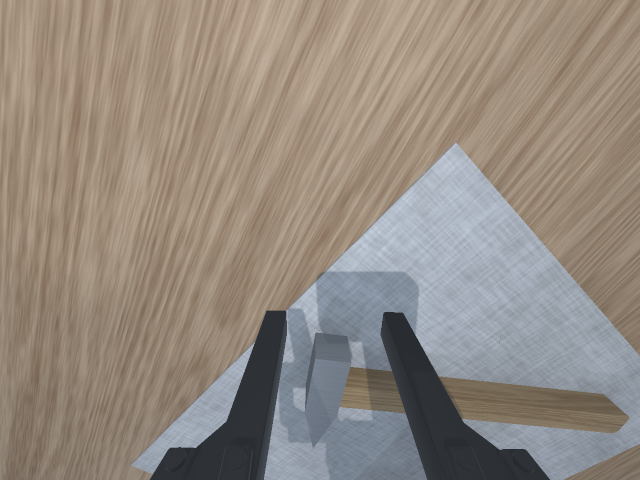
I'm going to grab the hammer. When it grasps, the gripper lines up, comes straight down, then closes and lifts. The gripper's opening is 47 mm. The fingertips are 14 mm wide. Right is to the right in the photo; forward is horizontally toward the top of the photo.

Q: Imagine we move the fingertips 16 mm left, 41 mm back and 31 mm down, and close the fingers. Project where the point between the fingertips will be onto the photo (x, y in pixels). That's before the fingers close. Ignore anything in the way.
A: [306, 341]

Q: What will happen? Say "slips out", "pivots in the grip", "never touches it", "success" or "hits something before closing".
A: hits something before closing

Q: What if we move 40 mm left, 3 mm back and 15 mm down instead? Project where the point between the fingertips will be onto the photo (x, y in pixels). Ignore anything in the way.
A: [260, 309]

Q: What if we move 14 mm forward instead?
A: [335, 298]

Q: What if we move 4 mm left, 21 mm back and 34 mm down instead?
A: [324, 313]
